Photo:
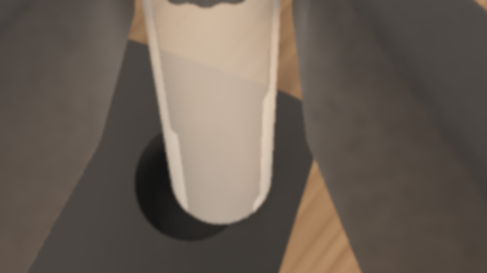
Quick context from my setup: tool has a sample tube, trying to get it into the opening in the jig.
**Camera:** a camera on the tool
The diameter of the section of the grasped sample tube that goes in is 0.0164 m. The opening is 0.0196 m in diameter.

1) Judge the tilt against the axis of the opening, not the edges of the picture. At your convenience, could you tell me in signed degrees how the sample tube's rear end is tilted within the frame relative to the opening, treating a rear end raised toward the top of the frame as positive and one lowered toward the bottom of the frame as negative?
+15°
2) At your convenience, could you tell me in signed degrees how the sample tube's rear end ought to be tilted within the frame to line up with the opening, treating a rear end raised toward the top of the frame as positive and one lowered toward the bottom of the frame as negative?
-15°
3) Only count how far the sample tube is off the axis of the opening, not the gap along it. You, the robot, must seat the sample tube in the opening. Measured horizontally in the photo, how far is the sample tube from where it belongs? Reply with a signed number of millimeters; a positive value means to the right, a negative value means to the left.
+5.2 mm
